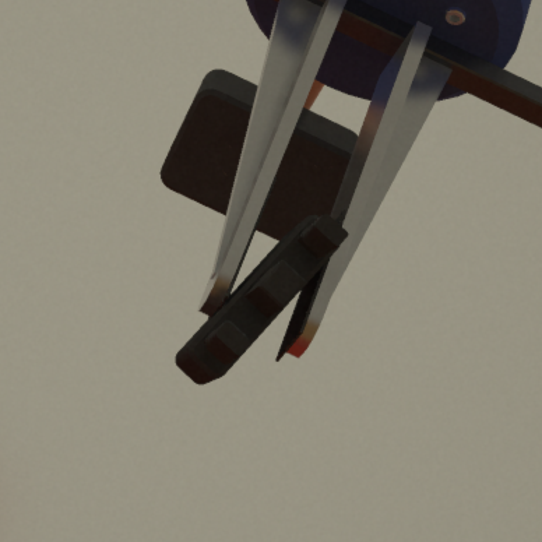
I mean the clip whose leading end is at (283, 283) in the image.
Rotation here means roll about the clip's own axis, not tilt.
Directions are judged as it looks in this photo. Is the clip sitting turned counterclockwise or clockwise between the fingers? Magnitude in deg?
clockwise, 18°

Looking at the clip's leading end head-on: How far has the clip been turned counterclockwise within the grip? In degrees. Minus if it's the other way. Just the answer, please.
-18

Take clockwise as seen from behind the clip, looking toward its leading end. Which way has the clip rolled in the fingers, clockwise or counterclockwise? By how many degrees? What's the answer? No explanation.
counterclockwise, 18°

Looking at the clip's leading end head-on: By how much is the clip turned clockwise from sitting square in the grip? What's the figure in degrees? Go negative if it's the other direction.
18
